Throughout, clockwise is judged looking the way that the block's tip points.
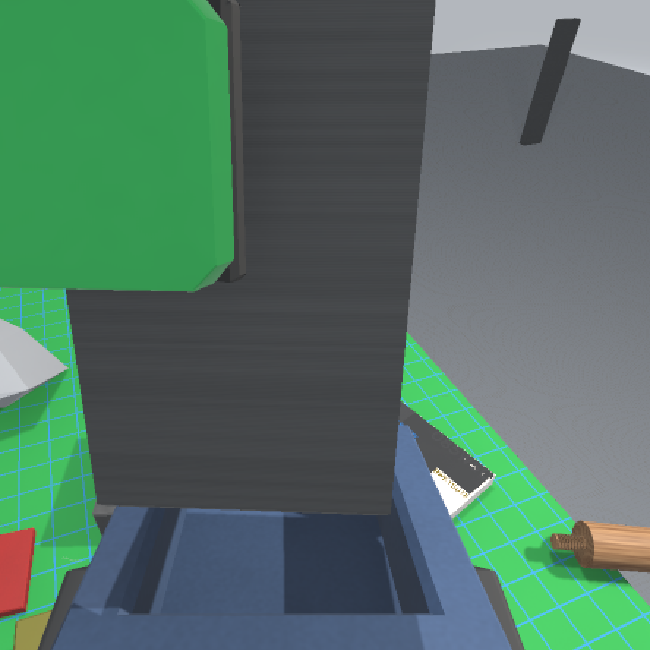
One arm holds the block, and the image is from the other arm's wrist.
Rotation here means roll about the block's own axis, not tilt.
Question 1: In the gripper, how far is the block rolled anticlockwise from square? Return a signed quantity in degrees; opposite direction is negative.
22

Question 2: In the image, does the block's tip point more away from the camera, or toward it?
Away

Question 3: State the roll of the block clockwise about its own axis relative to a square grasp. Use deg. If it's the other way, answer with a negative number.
-22
